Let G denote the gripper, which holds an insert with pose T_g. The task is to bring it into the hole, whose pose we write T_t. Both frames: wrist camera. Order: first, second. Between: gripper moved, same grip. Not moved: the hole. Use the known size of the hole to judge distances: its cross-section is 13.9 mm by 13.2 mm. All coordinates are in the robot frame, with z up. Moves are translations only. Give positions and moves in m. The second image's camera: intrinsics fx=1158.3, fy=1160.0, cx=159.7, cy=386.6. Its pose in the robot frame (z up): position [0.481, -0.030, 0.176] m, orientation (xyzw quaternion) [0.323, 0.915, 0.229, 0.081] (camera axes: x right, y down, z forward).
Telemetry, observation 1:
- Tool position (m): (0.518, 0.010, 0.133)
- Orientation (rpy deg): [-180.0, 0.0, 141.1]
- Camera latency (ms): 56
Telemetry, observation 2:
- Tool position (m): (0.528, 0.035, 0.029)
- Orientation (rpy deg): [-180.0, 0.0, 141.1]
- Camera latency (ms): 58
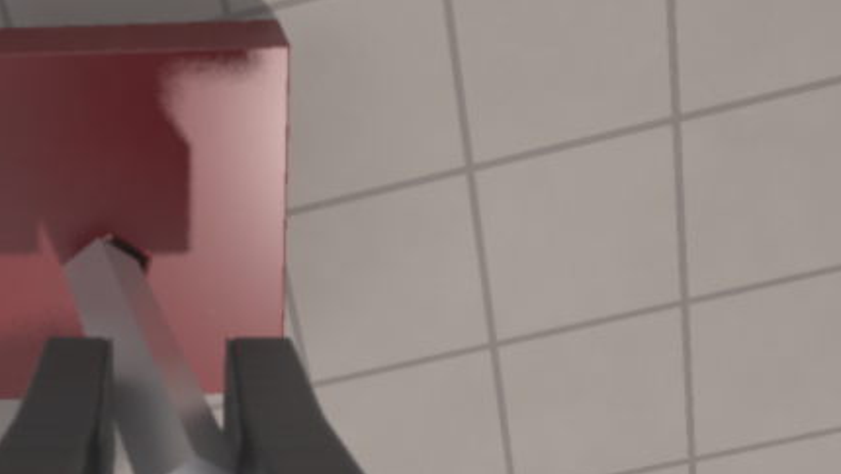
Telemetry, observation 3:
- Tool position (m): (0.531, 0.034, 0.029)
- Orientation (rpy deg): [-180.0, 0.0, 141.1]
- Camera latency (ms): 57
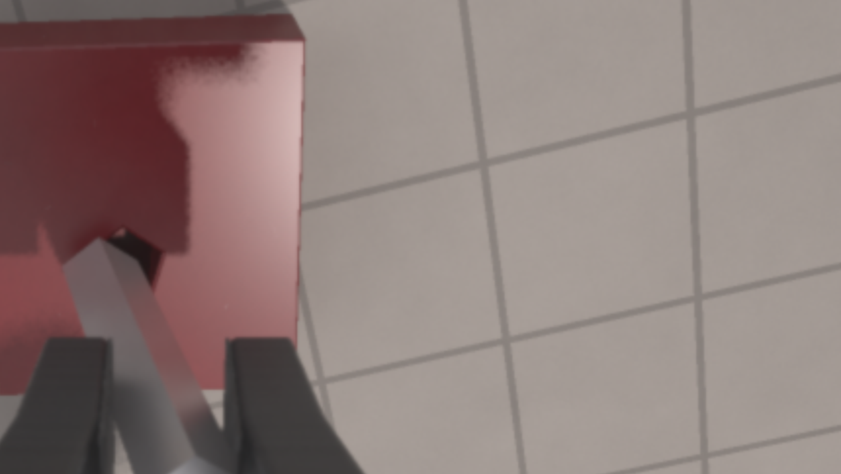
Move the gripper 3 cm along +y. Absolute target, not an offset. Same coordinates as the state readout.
(0.531, 0.064, 0.029)

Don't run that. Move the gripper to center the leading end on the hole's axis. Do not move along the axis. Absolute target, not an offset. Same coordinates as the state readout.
(0.528, 0.037, 0.029)

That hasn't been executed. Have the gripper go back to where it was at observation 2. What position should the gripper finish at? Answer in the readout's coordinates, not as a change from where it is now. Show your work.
Now at (0.531, 0.034, 0.029)
Move by (-0.003, 0.001, 0.000)
x: 0.531 - 0.003 = 0.528
y: 0.034 + 0.001 = 0.035
z: 0.029 + 0.000 = 0.029
=> (0.528, 0.035, 0.029)
